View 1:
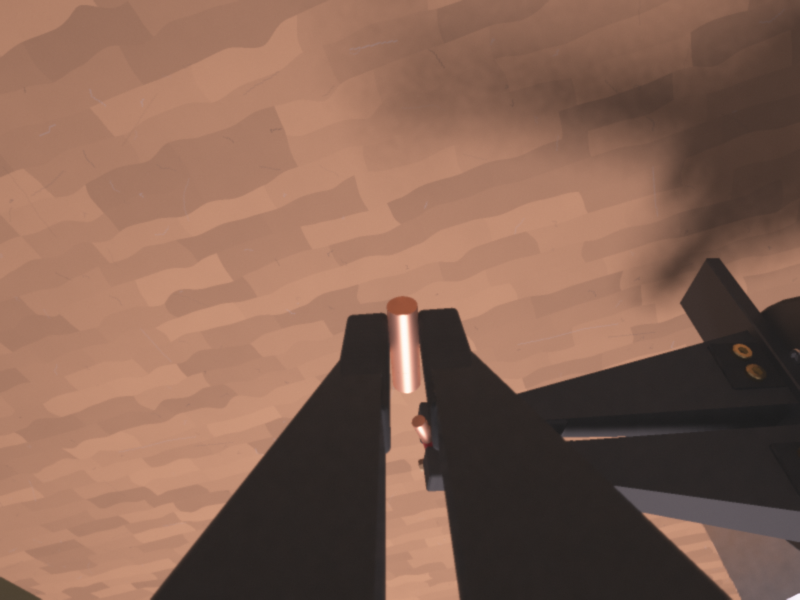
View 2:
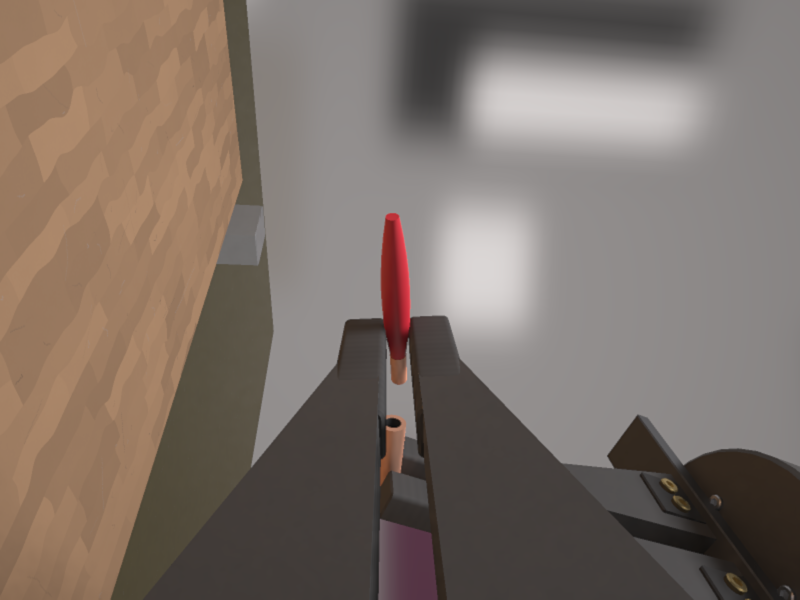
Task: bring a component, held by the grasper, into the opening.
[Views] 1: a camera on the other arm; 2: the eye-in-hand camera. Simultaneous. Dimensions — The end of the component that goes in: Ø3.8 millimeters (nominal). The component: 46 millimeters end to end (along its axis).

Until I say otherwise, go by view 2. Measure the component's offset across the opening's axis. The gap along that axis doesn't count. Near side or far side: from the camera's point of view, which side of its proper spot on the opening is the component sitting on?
Near side
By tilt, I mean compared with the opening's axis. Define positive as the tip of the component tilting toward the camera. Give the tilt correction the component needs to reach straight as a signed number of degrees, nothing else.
17
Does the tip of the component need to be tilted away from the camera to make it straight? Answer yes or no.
no
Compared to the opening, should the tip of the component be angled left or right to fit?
Left.
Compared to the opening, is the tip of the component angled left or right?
Right.
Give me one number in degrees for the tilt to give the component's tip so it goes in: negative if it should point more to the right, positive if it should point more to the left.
+6°
